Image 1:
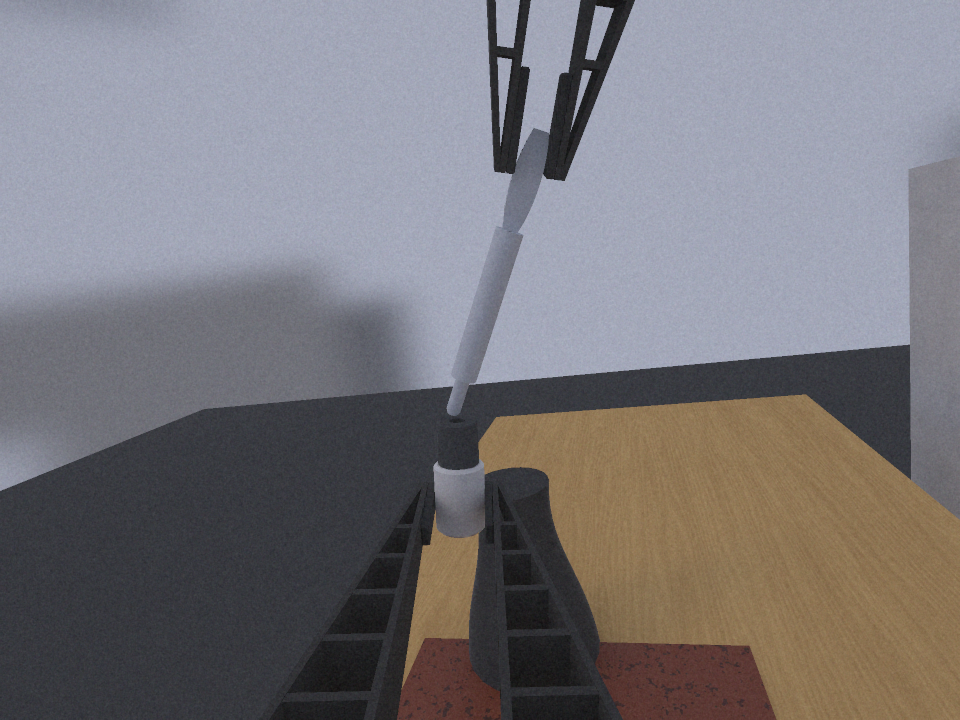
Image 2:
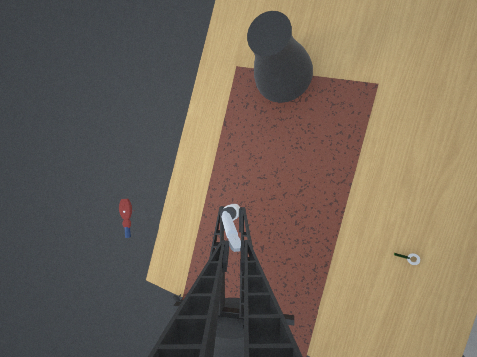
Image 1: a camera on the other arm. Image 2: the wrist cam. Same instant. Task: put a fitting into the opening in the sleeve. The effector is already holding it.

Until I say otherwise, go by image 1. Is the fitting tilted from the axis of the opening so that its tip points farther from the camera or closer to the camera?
farther
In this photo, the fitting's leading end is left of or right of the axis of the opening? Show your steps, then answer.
Tip at [452, 413], opening at [457, 420]
Gap along the axis ≈ 1.9 mm
Pushed straight in, it lands at [452, 419]
Its miss has a component of 4.3 px left
Scale that way ≈ 3.24 px/mm
Offset = 4.3 / 3.24 = 1.3 mm
Answer: left
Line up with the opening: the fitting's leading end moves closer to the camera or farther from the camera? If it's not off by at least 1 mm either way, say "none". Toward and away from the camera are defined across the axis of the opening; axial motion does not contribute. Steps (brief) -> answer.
Image 1: tip at [452, 413], opening at [457, 420]
Image 2: tip at [224, 212], opening at [226, 214]
Let g be the gap along the axis, d the offset away from image 1's camera, and s the offset to the right in image 1
s ≈ -1.3 mm
In image 1 it looks 2.3 mm out along the axis: 0.96 g + 0.27 d = 2.3
In image 2 it looks -2.2 mm across the axis (down is positive): -0.91 d + 0.41 s = -2.2
Solving: g = 1.9 mm, d = 1.8 mm
Answer: closer
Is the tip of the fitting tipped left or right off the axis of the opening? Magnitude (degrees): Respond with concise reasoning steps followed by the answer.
Tip at [452, 413]
50 mm back along its center line: [501, 257]
If it were straight, that would be at [445, 248]
The difference has a component of 54.0 px right
At about 3.47 px/mm, that's 54.0 / 3.47 = 15.6 mm
Its rear end leans asin(15.6 / 50) = 18° that way, so its tip points left
Answer: left, 18°
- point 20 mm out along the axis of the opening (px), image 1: [454, 356]
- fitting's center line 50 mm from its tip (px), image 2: [230, 231]
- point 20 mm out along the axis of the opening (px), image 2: [221, 217]
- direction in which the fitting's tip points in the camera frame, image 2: [-0.14, -0.14, 0.98]
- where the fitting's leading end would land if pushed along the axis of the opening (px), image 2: [225, 212]
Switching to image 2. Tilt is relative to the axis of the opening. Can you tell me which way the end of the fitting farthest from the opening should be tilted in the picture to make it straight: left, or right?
Left
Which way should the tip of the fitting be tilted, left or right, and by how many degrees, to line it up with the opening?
Right, 18 degrees
